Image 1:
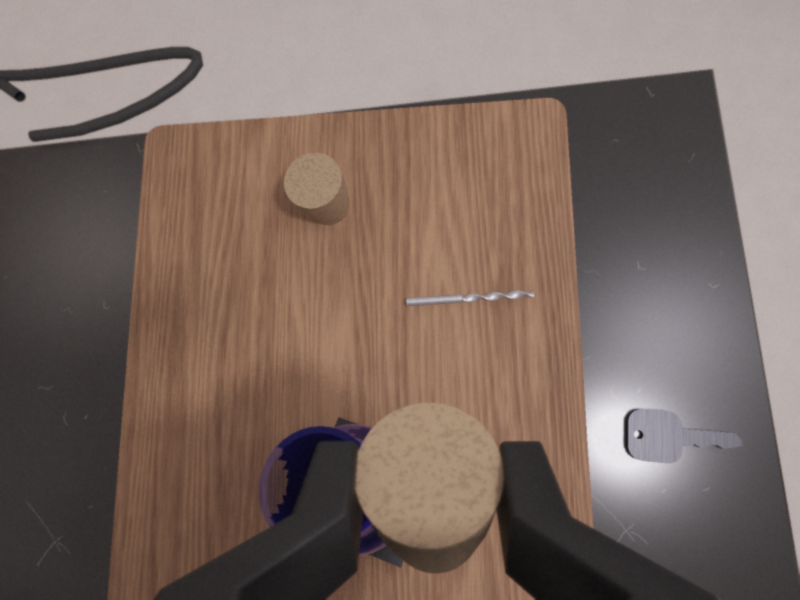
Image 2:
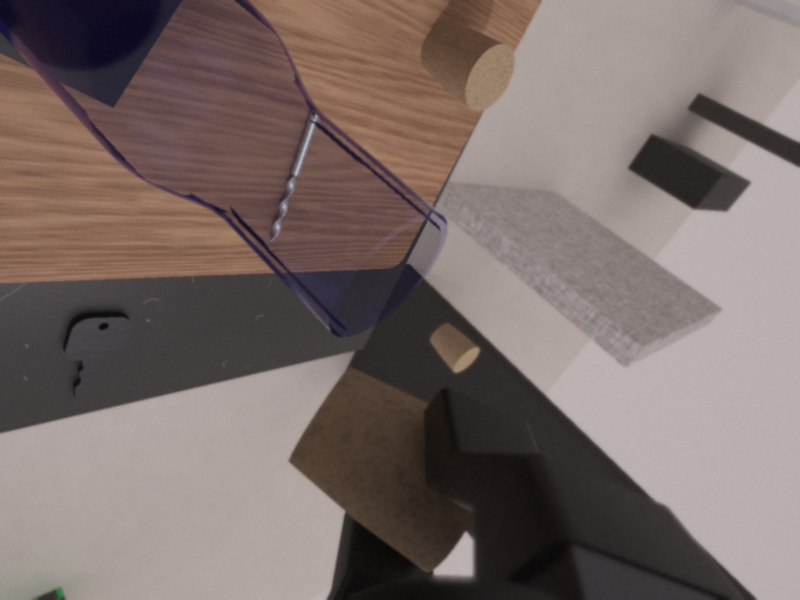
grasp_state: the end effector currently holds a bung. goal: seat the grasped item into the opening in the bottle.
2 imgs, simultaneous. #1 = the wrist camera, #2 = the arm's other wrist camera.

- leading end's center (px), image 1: (434, 522)
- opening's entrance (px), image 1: (317, 486)
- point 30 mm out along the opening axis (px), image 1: (287, 484)
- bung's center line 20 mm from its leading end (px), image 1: (430, 493)
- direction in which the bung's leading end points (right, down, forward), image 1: [0.09, 0.62, 0.78]
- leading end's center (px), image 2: (320, 413)
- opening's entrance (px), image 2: (391, 278)
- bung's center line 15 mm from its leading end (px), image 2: (383, 454)
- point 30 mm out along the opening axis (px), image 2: (510, 390)
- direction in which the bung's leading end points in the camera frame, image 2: [-0.85, -0.53, 0.06]
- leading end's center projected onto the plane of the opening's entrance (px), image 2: (302, 392)
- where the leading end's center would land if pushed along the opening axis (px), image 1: (433, 521)
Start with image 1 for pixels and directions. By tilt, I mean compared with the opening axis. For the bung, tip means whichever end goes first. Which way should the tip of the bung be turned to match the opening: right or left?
Left
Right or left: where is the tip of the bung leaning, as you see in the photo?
right
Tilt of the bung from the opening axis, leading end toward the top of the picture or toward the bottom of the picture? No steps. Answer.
down
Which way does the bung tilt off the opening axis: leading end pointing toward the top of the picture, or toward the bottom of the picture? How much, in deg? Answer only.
19° down
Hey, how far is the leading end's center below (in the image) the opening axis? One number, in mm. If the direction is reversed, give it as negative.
8
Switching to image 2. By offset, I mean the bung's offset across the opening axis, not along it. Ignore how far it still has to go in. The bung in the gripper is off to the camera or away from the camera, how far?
Away from the camera, 12 mm.
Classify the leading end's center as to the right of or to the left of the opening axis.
left
